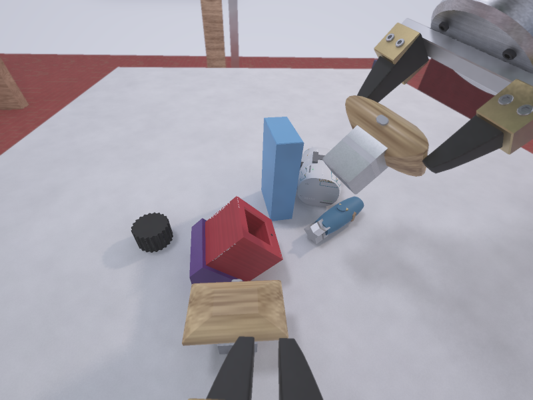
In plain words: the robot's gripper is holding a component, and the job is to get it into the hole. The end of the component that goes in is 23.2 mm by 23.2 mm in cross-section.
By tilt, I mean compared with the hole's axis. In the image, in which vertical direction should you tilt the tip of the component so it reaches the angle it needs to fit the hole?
Up
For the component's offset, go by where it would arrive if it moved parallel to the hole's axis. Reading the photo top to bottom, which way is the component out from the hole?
Toward the bottom
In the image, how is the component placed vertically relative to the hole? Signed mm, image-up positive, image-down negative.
-5 mm
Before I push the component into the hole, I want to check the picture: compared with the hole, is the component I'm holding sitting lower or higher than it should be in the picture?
lower
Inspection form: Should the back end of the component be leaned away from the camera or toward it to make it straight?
The back end should be leaned 6.0° toward the camera.
